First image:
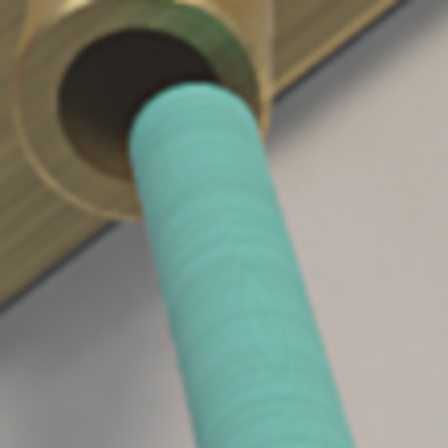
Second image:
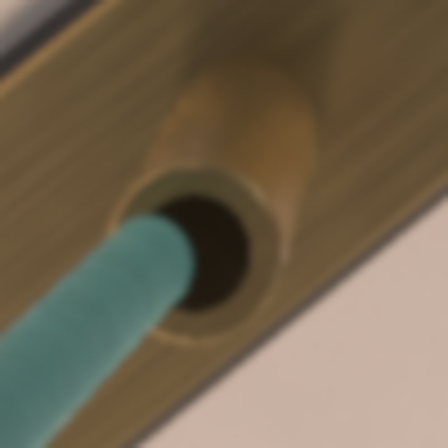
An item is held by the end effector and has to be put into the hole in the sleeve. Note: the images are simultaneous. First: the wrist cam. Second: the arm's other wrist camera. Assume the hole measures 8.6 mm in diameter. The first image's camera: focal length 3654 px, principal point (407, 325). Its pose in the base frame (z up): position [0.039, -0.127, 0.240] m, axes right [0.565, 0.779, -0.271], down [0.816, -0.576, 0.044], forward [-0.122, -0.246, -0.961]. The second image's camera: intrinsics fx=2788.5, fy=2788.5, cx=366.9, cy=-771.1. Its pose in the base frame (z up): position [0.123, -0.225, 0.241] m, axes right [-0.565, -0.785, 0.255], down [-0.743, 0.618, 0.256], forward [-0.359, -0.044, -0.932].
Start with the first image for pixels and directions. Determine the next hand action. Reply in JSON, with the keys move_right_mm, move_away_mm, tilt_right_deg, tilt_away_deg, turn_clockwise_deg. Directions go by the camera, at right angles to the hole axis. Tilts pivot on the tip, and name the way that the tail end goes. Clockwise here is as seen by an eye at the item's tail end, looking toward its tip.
{"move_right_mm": -2.8, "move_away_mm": 0.0, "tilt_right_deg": -7, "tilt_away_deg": 1, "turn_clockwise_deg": 0}
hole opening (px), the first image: (140, 105)
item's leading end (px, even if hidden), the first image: (193, 141)
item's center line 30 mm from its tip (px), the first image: (263, 402)
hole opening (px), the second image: (194, 253)
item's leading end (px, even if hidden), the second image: (150, 260)
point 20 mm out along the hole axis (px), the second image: (163, 325)
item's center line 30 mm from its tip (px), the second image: (34, 376)
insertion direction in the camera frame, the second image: [0.04, 0.12, 0.99]
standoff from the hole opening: 4.0 mm
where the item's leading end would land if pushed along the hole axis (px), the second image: (156, 247)
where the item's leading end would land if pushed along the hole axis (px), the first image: (196, 111)

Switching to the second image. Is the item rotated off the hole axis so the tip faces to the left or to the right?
right

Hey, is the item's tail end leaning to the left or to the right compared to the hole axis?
left

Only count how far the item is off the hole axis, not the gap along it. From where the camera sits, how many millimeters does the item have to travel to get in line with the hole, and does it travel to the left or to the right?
2.8 mm, to the right

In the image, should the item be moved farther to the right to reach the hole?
Yes
